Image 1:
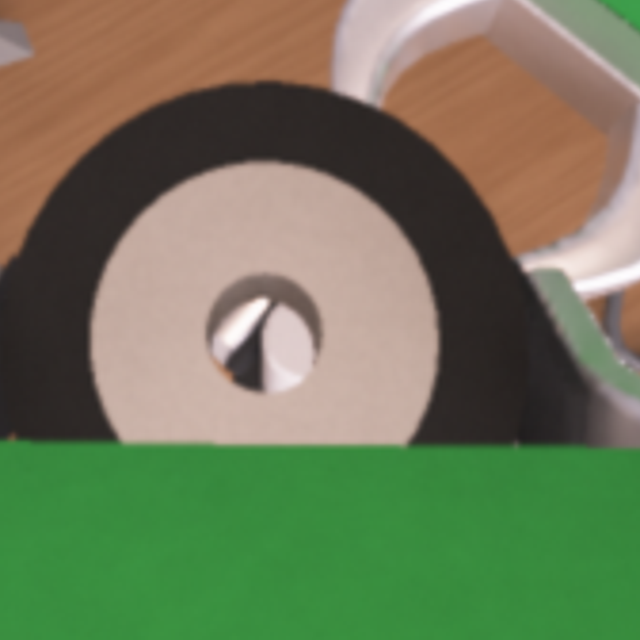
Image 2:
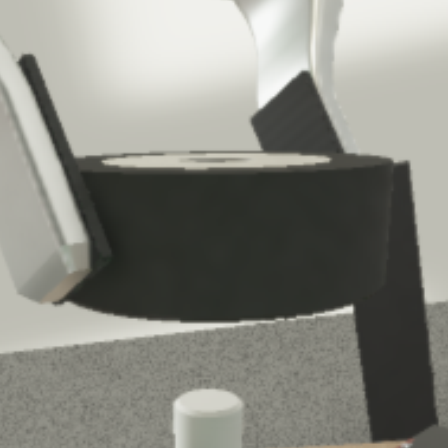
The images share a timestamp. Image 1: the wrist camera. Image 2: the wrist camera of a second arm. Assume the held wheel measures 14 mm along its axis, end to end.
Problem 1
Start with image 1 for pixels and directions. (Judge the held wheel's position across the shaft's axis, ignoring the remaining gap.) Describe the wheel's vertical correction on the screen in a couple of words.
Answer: Move it up

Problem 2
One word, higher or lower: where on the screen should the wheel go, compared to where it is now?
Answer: higher

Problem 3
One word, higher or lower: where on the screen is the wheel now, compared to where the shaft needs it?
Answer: lower

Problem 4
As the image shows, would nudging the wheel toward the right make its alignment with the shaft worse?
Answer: No

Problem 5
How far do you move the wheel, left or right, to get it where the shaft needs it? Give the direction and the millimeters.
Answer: 4.1 mm right
